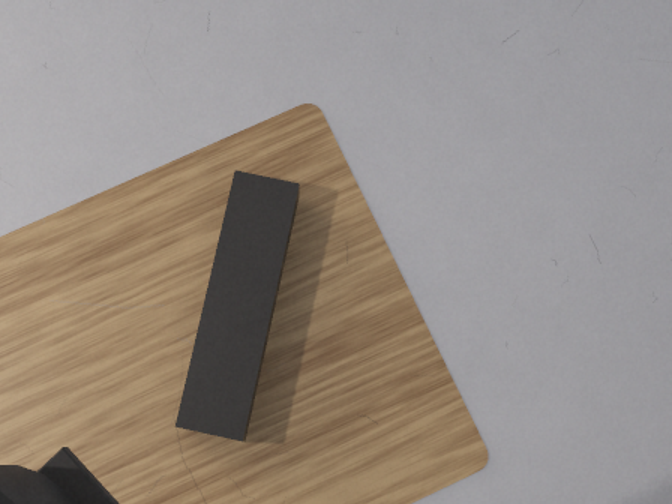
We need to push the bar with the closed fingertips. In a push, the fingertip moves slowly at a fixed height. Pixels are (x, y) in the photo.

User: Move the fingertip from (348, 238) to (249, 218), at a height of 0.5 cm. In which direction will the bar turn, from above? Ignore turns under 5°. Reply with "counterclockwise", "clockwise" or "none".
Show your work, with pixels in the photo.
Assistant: In the photo, it goes mostly left.
The center of mass is at (240, 306).
The push's line passes above the center of mass.
Pushing left, above the center of mass, turns it counterclockwise.
Answer: counterclockwise
